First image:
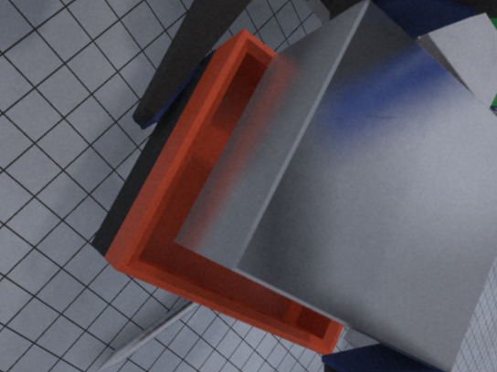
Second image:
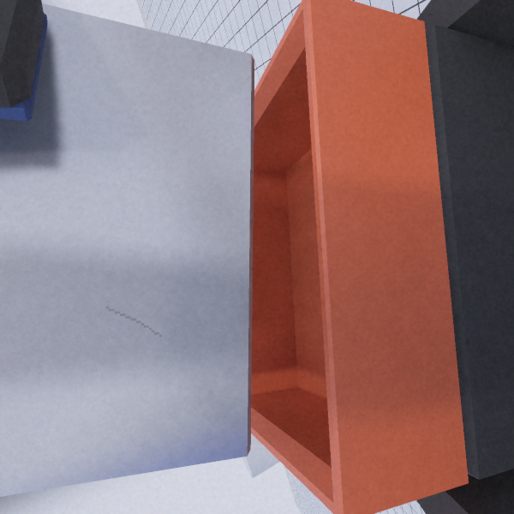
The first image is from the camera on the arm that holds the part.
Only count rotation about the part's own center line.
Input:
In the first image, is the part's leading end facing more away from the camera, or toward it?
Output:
away
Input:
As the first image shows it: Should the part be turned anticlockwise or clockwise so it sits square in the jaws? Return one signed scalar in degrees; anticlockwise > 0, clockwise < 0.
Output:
28.6
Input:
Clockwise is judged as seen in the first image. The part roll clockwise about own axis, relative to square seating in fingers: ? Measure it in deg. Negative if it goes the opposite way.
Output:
28.6
